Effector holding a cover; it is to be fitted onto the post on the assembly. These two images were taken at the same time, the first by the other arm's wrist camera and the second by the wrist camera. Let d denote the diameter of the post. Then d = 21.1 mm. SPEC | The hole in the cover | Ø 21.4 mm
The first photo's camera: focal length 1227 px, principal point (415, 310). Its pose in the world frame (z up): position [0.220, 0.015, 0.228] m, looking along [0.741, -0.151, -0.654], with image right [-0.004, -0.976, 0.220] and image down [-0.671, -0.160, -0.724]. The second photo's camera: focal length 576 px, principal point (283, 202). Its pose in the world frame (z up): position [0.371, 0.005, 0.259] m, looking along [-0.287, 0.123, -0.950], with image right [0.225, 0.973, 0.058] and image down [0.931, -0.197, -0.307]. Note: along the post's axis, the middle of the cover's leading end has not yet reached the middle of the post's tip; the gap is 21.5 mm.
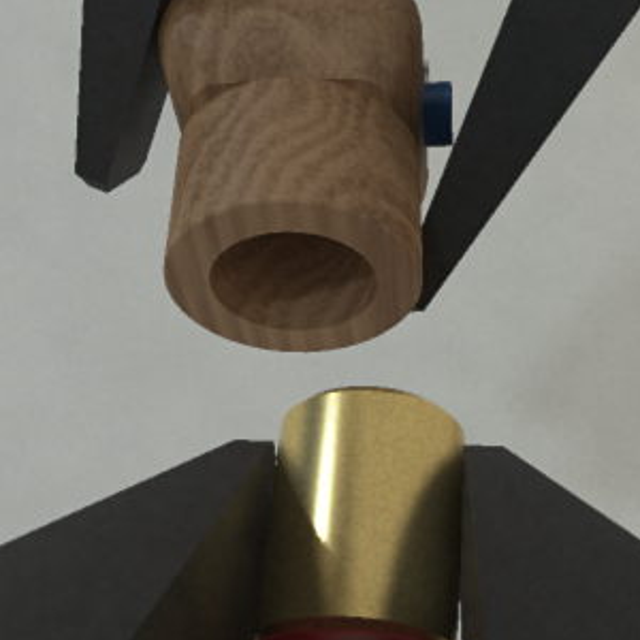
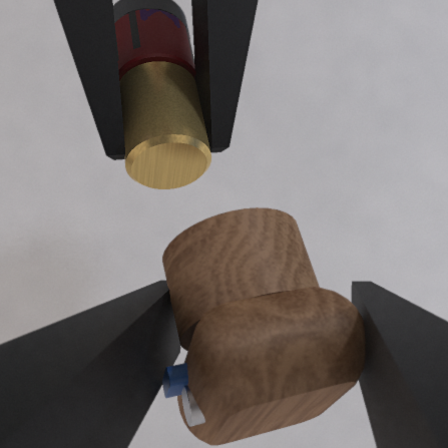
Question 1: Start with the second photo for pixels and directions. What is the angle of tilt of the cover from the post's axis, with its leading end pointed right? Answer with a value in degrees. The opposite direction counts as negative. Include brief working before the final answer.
Leading end at (231, 245)
30 mm back along its center line: (266, 367)
If it were straight, that would be at (257, 367)
The difference has a component of 8.7 px right
At about 4.75 px/mm, that's 8.7 / 4.75 = 1.8 mm
Its back end leans asin(1.8 / 30) = 3° that way, so its leading end points left
So: -3
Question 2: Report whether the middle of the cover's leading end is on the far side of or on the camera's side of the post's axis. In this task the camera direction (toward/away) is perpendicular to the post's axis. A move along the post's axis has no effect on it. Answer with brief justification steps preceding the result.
The second photo: leading end at (231, 245), post at (170, 167)
The first photo: leading end at (293, 283), post at (373, 425)
Let g be the gap along the axis, d the offset away from the second photo's camera, and s the offset to the right in the second photo
s ≈ 10.9 mm
In the second photo it looks 20.4 mm out along the axis: 0.79 g + 0.61 d - 0.03 s = 20.4
In the first photo it looks 17.0 mm out along the axis: 0.89 g - 0.45 d + 0.06 s = 17.0
Solving: g = 21.5 mm, d = 6.2 mm
So: Far side
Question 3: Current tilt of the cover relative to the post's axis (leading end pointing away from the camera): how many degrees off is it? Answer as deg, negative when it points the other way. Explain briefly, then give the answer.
If it were straight, the cover would be seen about 61° from end-on
It's seen about 64° from end-on
Its back end leans 64 - 61 = 3° away from the camera, so its leading end points towards the camera
So: -3
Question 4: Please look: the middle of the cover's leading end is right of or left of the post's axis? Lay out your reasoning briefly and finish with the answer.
Leading end at (231, 245), post at (170, 167)
Gap along the axis ≈ 21.5 mm
Pushed straight on, it lands at (216, 173)
Its miss has a component of 44.0 px right
Scale that way ≈ 4.02 px/mm
Offset = 44.0 / 4.02 = 10.9 mm
So: Right
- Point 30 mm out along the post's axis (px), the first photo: (390, 216)
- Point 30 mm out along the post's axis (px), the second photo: (187, 274)
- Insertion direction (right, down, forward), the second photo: [-0.23, -0.82, 0.53]
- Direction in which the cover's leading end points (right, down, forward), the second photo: [-0.29, -0.83, 0.48]
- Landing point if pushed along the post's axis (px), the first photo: (273, 435)
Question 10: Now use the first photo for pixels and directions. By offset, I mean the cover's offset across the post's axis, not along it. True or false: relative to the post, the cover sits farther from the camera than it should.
True
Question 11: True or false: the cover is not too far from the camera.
False
